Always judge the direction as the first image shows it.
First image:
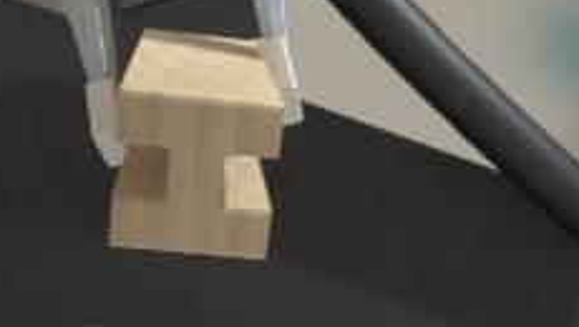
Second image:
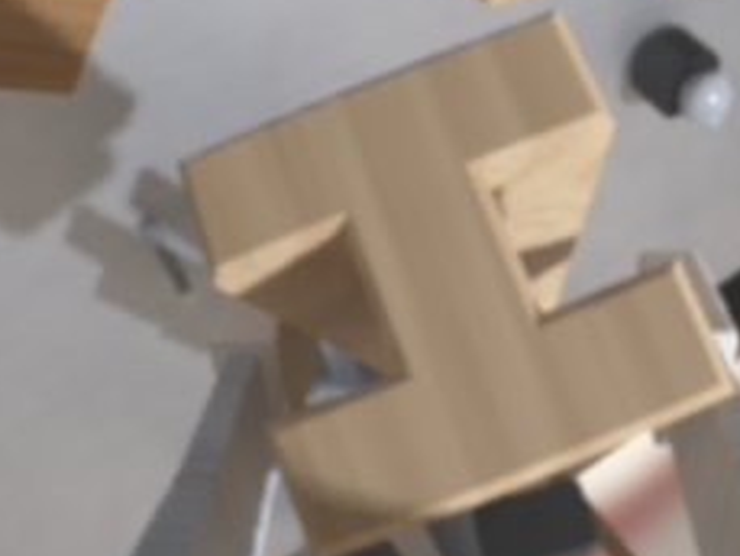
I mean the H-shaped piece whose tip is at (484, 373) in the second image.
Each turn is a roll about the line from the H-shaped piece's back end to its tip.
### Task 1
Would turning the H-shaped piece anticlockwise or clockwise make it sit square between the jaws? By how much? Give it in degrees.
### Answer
21 degrees anticlockwise
